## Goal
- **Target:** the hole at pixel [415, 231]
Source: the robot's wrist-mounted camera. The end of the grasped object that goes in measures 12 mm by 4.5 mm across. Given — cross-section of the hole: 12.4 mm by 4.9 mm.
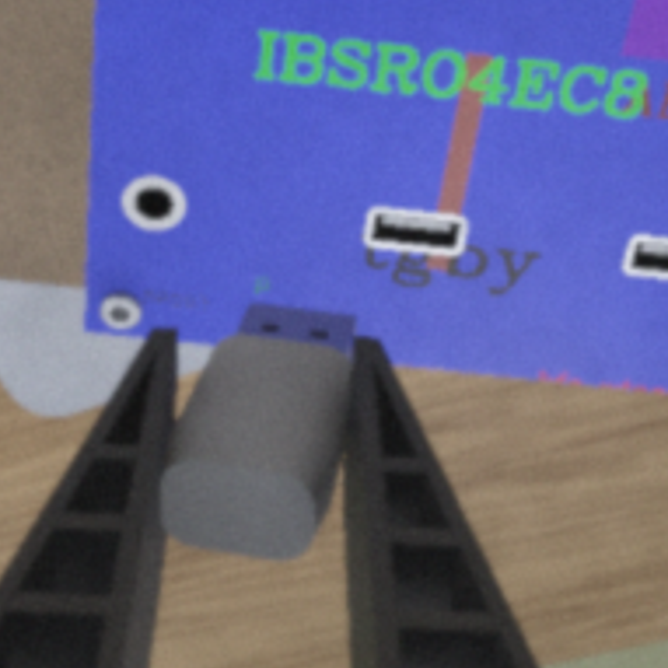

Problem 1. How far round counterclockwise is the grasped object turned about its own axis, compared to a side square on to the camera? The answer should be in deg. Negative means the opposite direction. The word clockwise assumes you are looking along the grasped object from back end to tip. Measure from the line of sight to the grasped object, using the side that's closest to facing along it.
14.3
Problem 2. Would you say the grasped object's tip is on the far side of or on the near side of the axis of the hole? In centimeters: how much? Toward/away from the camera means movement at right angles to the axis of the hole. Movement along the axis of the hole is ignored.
Near side, 1.3 cm
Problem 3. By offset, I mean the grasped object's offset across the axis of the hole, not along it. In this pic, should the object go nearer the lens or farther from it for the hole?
Farther
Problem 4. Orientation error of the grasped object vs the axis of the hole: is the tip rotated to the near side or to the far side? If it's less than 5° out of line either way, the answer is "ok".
Far side
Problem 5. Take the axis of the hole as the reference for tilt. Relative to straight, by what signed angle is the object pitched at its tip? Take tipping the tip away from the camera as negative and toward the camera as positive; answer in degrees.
-12.3°
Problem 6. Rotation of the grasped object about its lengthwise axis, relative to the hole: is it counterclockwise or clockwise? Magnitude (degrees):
Counterclockwise, 3.9°
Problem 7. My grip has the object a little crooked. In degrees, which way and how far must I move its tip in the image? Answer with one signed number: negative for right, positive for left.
7.4°
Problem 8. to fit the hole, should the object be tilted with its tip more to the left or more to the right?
left
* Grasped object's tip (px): (302, 325)
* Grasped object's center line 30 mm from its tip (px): (245, 483)
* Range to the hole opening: 17.4 cm
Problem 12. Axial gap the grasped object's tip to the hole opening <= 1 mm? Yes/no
No
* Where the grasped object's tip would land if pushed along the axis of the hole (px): (308, 153)
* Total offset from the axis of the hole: 2.0 cm
